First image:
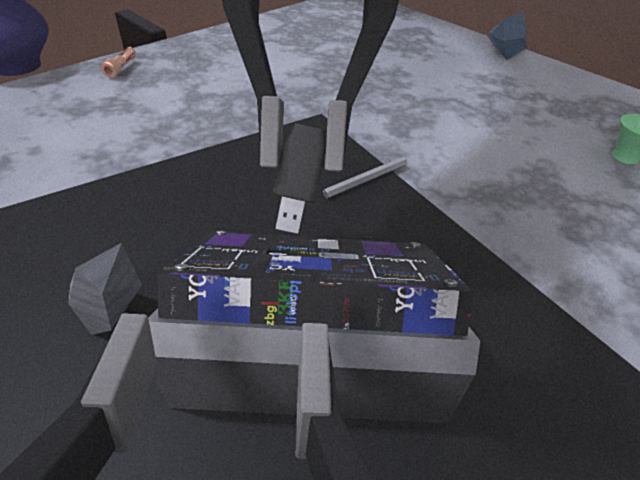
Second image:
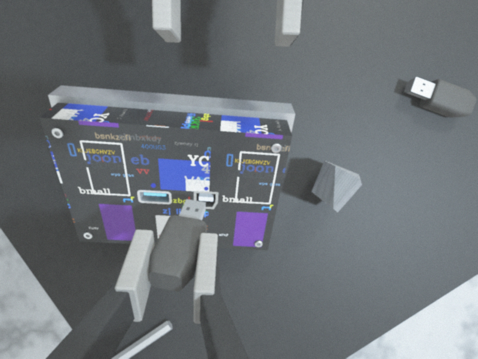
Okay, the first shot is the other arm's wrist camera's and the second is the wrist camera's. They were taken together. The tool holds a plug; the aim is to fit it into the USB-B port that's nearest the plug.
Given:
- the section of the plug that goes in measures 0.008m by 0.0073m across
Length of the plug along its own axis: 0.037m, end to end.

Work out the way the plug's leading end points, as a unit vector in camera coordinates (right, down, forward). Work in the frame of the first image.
[-0.22, 0.95, 0.22]
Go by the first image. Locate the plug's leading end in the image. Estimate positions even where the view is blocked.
[287, 229]
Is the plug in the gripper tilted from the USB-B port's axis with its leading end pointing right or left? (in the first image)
left
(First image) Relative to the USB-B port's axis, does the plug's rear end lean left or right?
right
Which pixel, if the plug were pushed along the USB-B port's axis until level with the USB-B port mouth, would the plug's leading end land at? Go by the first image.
[286, 255]
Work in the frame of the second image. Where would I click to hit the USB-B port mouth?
[205, 200]
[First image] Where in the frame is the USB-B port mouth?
[278, 252]
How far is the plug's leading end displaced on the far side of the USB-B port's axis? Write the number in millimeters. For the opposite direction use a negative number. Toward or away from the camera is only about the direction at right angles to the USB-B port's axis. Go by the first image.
-4.3
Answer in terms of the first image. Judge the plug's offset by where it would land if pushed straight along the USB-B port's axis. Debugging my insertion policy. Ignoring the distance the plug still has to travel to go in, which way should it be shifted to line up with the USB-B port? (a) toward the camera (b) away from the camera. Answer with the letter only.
b
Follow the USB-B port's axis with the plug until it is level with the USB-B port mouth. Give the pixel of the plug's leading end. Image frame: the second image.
[198, 192]
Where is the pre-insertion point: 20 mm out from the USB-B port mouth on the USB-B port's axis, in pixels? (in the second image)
[202, 233]
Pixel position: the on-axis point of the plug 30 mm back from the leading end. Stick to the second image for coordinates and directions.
[172, 264]
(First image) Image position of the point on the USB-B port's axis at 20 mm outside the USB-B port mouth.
[280, 198]
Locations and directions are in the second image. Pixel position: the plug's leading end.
[196, 207]
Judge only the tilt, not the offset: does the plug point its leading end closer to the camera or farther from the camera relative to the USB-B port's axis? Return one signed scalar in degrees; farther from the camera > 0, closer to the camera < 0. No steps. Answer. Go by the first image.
+1
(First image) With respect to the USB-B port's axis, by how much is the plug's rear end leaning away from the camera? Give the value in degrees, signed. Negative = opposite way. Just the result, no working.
-1
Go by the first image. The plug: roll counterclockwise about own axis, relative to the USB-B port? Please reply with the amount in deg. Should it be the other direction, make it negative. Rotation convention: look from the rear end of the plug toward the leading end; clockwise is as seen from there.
0
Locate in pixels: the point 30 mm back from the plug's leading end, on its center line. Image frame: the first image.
[305, 146]
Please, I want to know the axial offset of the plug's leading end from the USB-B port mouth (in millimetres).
9.6 mm
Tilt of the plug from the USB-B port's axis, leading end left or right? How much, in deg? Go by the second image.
right, 9°
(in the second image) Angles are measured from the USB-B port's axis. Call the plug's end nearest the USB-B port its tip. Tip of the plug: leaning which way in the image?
Right
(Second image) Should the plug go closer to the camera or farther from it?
Farther
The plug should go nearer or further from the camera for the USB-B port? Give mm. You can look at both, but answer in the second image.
Further, 3.8 mm.
